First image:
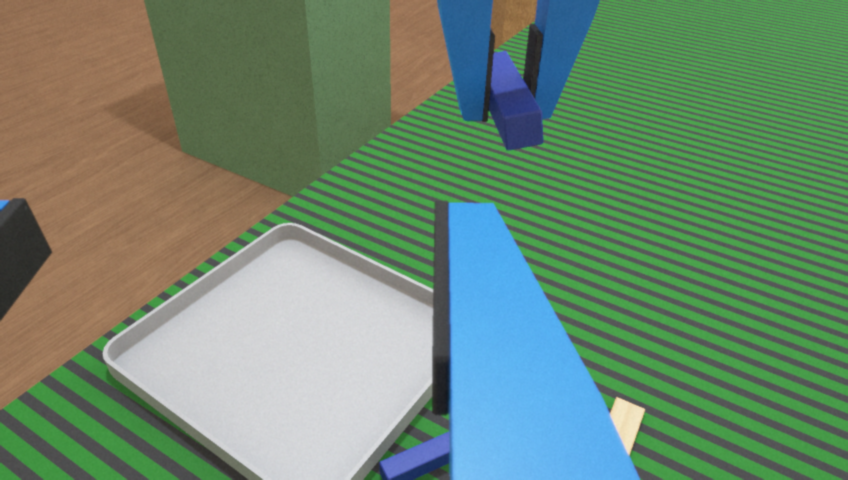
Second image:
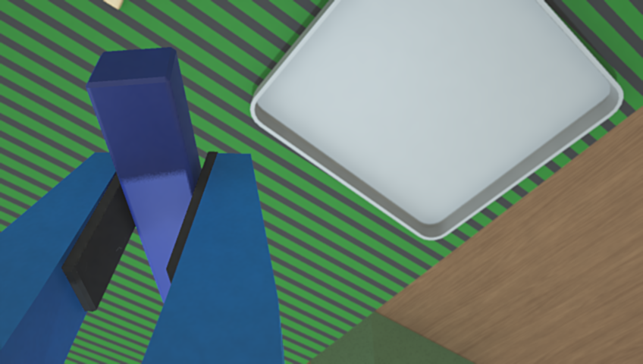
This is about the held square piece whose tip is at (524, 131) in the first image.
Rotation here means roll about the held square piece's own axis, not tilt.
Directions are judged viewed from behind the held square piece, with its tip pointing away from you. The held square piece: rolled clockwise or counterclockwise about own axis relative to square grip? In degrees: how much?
10° clockwise

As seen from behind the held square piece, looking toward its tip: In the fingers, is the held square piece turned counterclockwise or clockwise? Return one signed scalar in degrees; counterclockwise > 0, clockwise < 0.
-10
